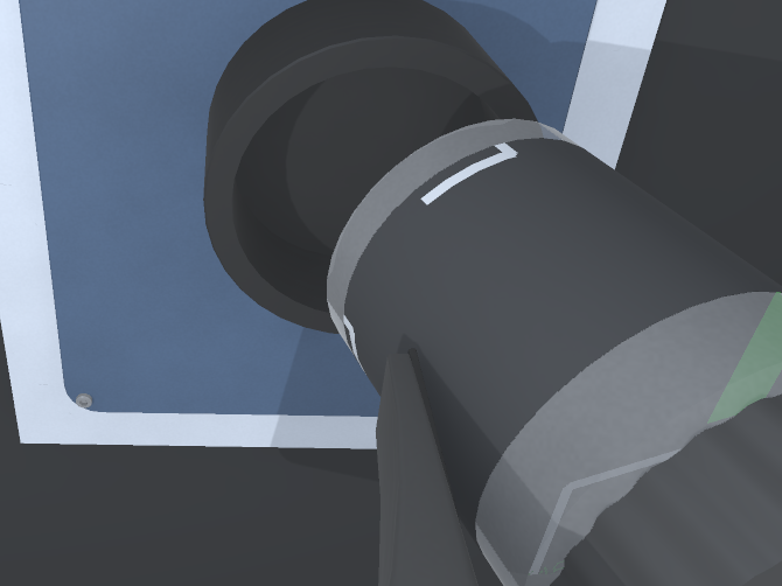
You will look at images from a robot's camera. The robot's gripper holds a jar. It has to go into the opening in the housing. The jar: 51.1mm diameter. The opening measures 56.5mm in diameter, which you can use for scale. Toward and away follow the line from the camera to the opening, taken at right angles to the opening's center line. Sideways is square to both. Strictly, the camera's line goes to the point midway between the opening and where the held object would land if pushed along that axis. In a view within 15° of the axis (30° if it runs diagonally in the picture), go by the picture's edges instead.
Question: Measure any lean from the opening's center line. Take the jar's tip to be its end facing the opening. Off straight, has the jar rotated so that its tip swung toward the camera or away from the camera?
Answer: Toward the camera
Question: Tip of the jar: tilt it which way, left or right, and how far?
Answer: 15.1° to the right
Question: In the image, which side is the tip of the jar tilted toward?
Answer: Left
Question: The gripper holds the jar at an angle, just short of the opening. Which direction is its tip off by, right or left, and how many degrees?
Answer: Left, 15.1 degrees
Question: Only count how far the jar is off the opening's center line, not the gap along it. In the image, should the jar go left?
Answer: Yes
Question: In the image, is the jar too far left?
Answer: No
